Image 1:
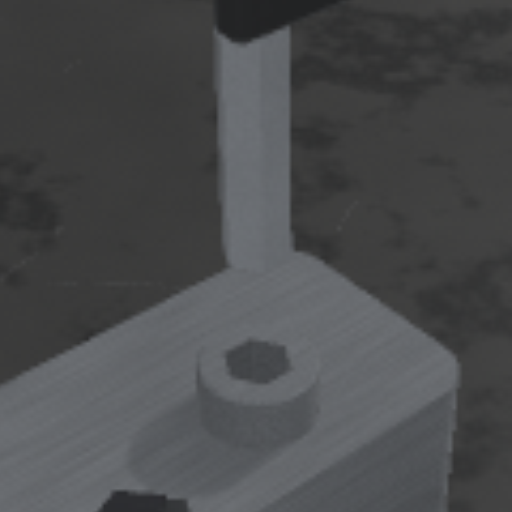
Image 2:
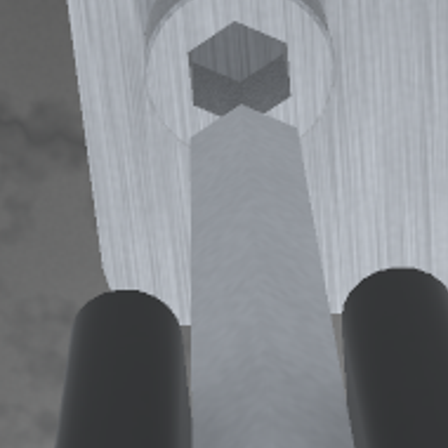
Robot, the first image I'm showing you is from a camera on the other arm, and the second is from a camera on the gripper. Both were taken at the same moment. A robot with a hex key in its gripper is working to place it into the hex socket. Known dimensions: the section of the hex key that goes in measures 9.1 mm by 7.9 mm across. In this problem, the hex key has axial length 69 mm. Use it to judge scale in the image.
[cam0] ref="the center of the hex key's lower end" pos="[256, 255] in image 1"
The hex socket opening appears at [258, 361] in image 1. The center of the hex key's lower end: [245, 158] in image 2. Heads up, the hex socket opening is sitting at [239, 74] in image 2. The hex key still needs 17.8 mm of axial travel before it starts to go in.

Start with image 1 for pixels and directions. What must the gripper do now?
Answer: It's lined up and straight, so slide it straight in.
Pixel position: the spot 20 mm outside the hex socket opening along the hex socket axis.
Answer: [256, 241]
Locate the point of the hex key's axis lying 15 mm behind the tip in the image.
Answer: [254, 155]
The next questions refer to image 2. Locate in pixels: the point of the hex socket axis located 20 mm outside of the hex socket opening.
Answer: [248, 170]
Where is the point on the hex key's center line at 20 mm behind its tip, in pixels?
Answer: [257, 285]
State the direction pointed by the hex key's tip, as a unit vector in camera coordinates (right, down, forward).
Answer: [0.05, -0.37, 0.93]
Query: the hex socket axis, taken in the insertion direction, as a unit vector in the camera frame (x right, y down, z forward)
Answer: [0.05, -0.38, 0.93]
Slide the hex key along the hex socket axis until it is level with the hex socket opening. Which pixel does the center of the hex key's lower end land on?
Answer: [238, 74]
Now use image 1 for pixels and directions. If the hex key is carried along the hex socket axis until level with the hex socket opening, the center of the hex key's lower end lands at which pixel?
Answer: [258, 362]
